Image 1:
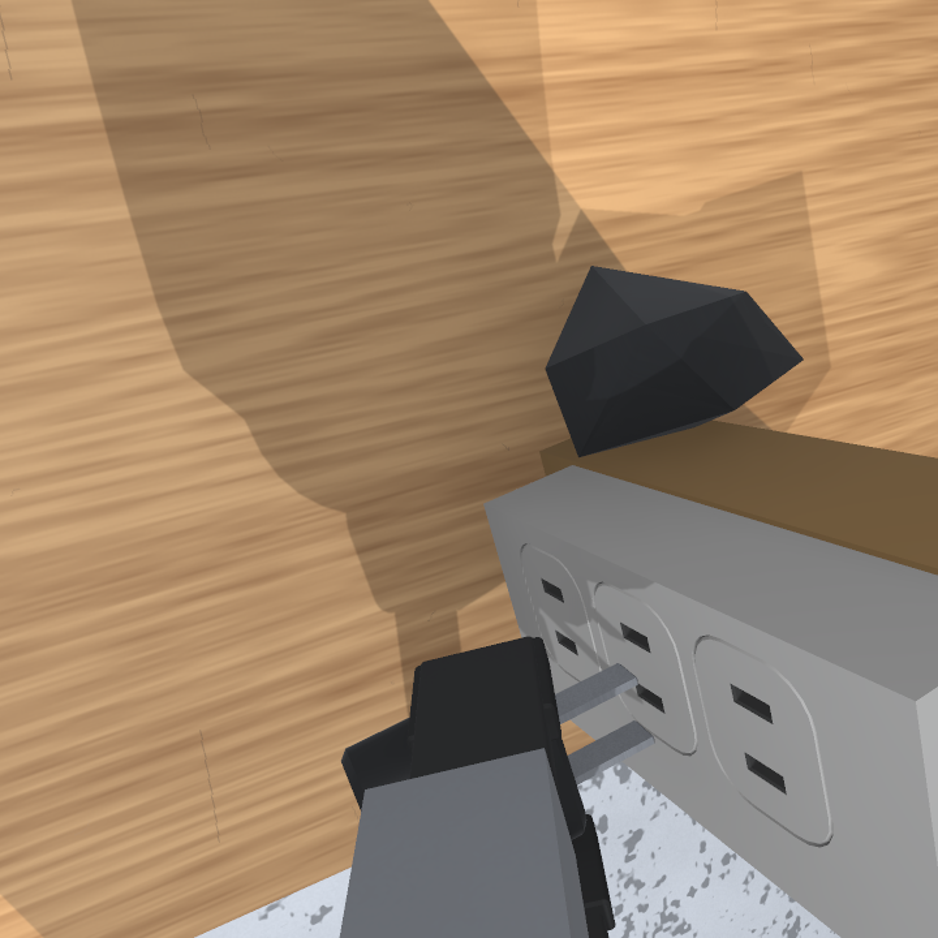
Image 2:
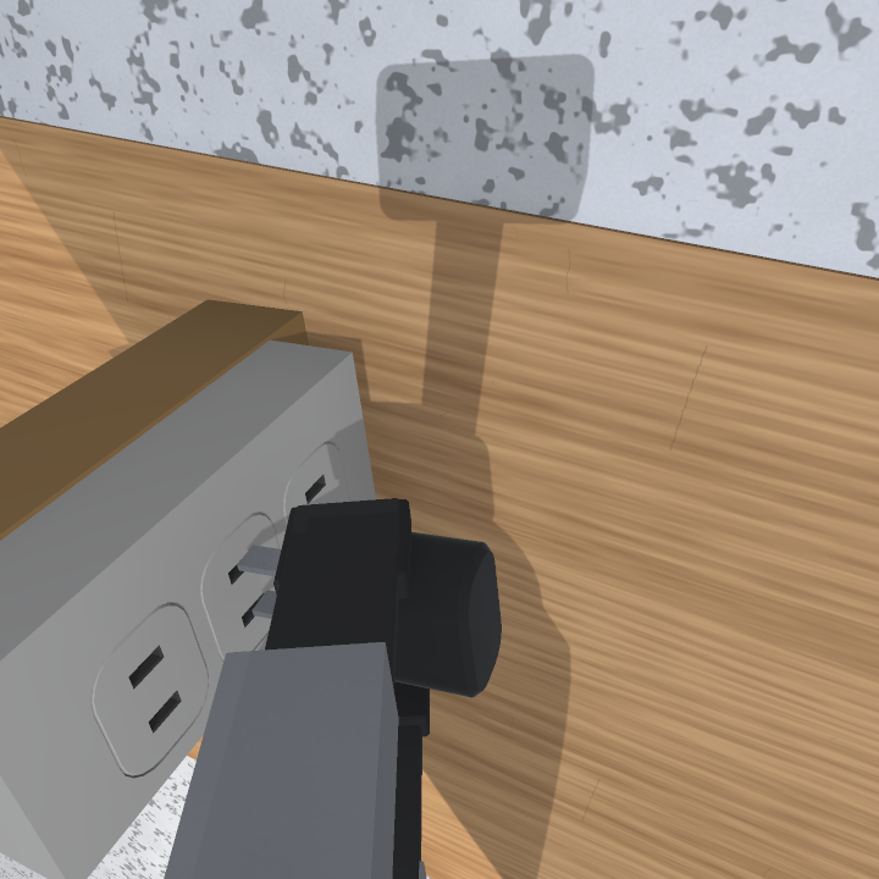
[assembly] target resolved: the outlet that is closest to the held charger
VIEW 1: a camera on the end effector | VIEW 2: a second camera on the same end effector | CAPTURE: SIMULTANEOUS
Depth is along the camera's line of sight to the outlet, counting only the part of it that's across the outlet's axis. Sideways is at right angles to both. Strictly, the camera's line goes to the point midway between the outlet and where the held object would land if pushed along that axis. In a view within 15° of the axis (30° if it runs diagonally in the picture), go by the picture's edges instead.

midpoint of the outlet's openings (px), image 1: (642, 667)
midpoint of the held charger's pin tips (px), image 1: (637, 702)
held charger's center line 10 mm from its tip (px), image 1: (590, 726)
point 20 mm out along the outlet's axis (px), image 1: (550, 718)
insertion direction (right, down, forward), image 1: [0.87, -0.36, 0.35]
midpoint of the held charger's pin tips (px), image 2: (252, 580)
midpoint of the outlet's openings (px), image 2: (248, 588)
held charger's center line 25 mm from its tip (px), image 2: (358, 599)
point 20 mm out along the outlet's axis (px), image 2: (326, 612)
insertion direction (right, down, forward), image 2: [-0.90, -0.17, 0.40]
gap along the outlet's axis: 3 mm
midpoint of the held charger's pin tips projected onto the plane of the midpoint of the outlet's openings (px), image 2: (239, 576)
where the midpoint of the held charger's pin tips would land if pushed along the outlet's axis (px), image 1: (652, 693)

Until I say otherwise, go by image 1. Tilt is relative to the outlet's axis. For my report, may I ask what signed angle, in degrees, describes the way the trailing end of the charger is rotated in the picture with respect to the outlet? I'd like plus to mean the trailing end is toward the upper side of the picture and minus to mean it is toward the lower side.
+2°

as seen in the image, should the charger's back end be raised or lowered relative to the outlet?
it should be lowered.

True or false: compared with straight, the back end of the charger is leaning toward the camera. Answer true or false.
false

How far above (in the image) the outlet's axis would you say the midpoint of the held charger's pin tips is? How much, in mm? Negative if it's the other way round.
-5

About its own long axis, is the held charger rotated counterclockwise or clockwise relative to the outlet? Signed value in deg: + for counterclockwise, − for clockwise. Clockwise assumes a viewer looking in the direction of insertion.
0

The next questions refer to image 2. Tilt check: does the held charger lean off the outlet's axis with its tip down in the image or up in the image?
down

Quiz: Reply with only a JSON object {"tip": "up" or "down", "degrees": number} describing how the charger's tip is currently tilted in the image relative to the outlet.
{"tip": "down", "degrees": 6}
